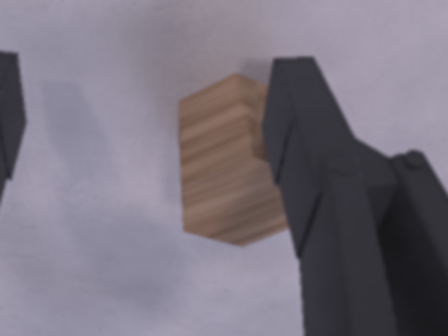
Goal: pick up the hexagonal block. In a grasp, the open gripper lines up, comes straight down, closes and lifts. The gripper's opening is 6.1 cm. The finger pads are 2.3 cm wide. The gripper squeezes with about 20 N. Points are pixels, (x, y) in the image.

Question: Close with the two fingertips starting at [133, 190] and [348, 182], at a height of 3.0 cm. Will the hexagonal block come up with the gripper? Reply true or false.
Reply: true
